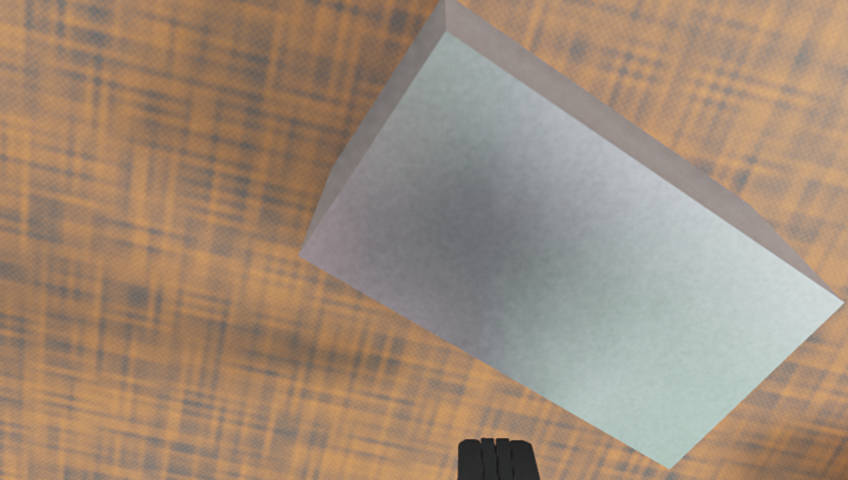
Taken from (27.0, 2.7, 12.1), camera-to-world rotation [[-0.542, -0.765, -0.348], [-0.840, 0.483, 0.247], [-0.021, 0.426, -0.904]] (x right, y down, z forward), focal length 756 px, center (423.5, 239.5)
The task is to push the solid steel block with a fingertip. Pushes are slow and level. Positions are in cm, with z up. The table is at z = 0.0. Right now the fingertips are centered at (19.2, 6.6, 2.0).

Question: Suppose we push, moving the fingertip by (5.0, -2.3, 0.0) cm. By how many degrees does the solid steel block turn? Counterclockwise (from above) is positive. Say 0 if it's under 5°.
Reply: -32

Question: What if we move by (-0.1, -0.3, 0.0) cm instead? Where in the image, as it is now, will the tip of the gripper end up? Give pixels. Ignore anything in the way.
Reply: (509, 450)
